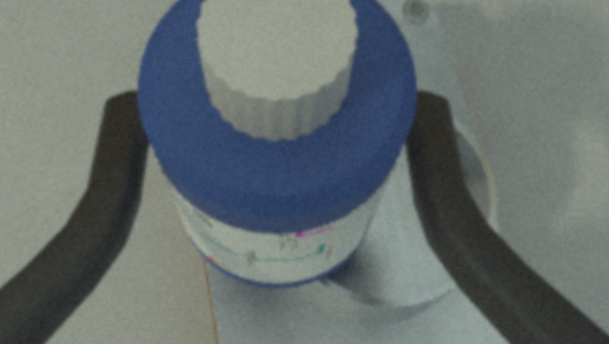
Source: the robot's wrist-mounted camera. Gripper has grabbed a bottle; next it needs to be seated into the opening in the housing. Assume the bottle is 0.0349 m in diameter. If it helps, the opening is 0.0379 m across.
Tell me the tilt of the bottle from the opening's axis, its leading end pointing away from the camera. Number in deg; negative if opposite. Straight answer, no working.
0.0
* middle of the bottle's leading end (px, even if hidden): (277, 195)
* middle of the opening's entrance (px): (389, 196)
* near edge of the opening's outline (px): (368, 296)
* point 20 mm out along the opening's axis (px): (405, 161)
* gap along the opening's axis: 1.1 mm
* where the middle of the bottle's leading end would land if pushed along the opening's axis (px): (277, 197)
